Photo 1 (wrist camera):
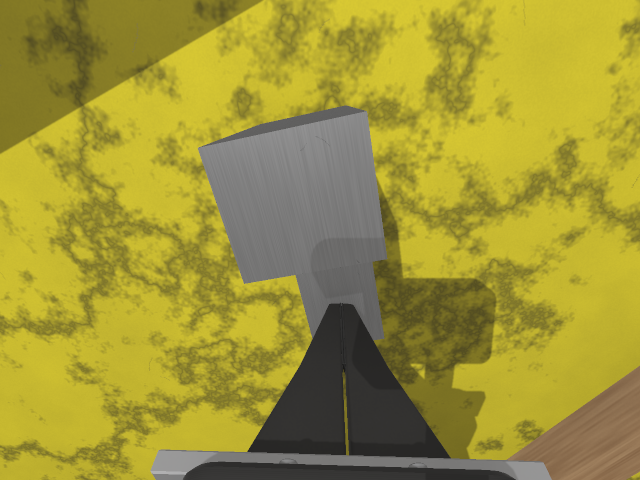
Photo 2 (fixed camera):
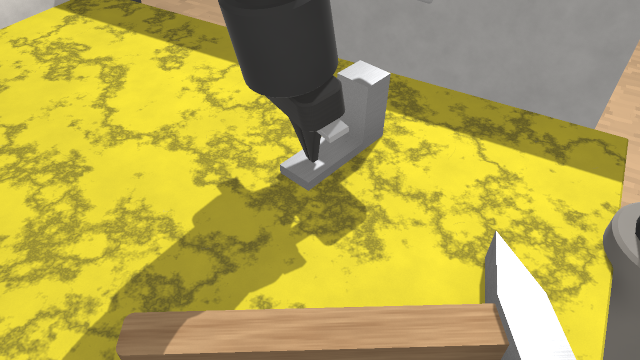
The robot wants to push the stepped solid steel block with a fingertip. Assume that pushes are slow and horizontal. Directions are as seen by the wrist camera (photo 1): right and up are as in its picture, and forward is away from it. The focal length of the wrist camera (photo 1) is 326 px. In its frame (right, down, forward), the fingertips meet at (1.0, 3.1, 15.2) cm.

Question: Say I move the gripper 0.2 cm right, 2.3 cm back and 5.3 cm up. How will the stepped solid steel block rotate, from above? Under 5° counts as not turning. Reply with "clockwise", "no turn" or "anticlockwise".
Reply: anticlockwise

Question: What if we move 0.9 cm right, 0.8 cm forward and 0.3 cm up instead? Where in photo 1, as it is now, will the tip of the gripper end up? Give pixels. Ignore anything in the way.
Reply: (359, 297)

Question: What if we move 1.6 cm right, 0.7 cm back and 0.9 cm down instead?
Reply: (376, 331)

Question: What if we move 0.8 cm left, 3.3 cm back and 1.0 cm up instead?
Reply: (323, 298)

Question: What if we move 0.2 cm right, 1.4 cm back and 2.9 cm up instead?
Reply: (348, 244)

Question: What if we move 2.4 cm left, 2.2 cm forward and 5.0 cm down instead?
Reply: (292, 392)
